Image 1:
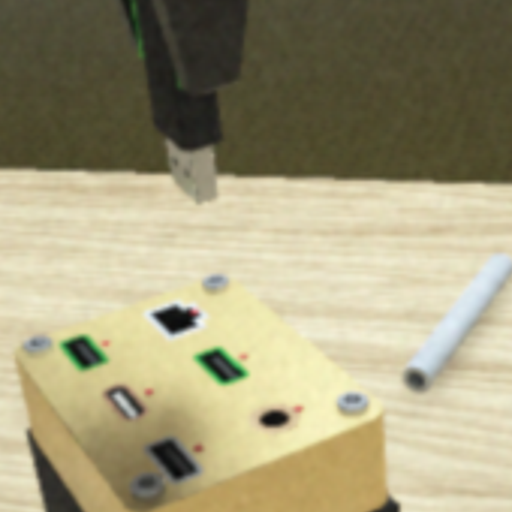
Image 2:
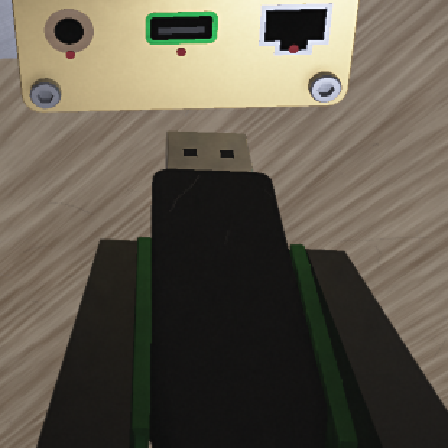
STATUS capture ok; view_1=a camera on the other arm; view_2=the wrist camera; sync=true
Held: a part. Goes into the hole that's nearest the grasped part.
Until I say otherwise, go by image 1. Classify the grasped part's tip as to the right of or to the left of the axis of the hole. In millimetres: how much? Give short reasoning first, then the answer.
Tip at (195,190), hole at (220,365)
Gap along the axis ≈ 41.0 mm
Pushed straight in, it lands at (219,366)
Its miss has a component of 1.6 px to the left
Scale that way ≈ 4.75 px/mm
Offset = 1.6 / 4.75 = 0.3 mm
Answer: left, 0.3 mm
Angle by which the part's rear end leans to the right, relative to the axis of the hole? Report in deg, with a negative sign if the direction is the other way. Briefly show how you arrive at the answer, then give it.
Tip at (195,190)
10 mm back along its center line: (189,143)
If it were straight, that would be at (189,142)
The difference has a component of 0.0 px to the left
At about 5.29 px/mm, that's 0.0 / 5.29 = 0.0 mm
Its rear end leans asin(0.0 / 10) = 0° that way
Answer: 0
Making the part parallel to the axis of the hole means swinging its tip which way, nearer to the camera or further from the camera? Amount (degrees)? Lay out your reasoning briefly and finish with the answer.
If it were straight, the part would be seen about 65° from end-on
It's seen about 62° from end-on
Its rear end leans 65 - 62 = 3° nearer to the camera, so its tip points further from the camera
Answer: nearer, 3°
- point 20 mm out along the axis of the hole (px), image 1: (209,283)
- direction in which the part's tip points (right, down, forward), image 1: [0.11, 0.81, 0.57]
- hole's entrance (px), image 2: (181,28)
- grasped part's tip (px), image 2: (205,143)
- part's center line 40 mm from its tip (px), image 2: (230,372)
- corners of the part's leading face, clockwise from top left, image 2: (166,129), (246,132), (243,157), (165,154)
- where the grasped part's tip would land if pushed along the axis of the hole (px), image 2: (182,26)
